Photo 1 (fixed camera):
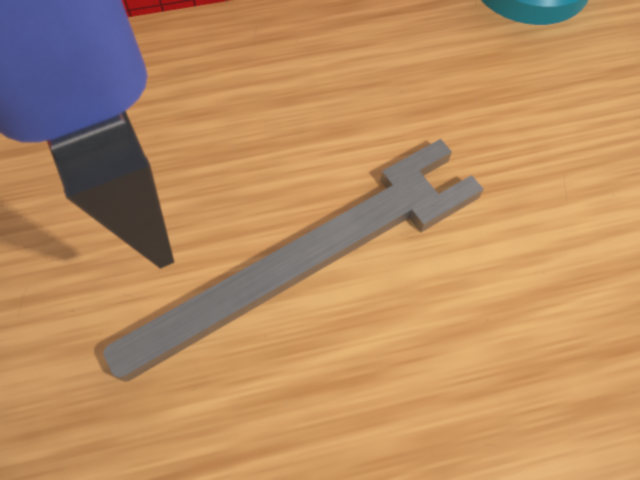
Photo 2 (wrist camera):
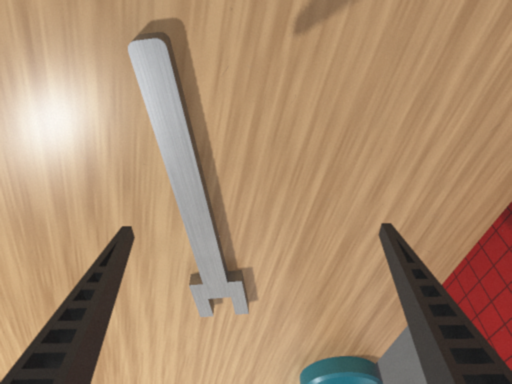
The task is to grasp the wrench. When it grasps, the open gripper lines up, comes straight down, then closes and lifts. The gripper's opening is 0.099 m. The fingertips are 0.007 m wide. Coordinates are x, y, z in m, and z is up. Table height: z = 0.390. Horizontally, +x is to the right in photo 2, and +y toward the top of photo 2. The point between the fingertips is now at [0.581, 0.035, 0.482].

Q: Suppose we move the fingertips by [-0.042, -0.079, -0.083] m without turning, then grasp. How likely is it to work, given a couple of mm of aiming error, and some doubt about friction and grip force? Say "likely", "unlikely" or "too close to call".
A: likely
